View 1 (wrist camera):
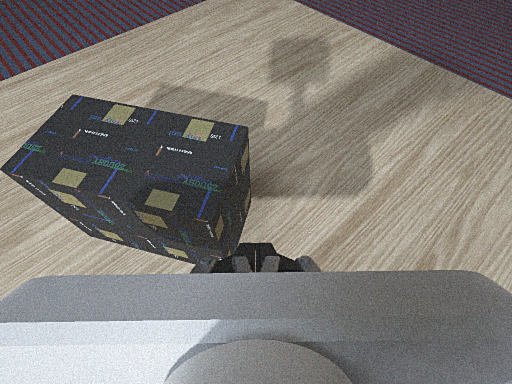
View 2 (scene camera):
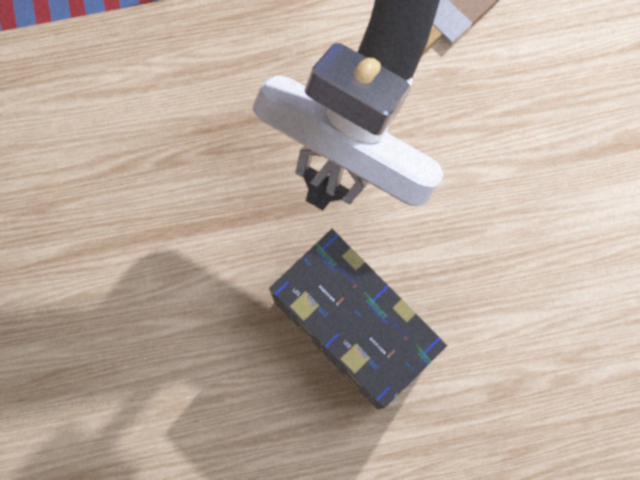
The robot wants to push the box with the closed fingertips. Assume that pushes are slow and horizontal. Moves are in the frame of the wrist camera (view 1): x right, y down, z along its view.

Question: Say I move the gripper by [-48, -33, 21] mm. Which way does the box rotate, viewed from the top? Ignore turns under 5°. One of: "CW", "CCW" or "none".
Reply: none
